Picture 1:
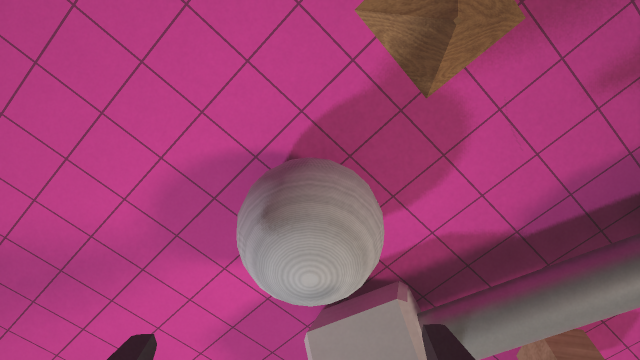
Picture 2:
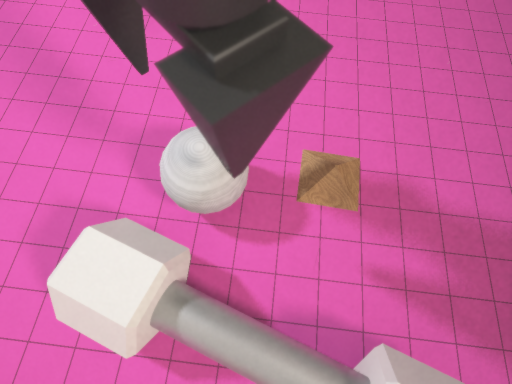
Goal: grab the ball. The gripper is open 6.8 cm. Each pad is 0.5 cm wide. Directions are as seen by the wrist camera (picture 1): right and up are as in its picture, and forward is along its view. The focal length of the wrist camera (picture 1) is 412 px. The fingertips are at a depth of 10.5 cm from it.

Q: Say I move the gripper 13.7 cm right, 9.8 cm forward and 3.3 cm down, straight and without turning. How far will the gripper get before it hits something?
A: About 8.3 cm

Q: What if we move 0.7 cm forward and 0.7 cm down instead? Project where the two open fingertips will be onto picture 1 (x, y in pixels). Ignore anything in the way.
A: [166, 354] and [415, 346]

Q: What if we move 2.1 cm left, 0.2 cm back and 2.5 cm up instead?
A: [70, 243] and [340, 233]
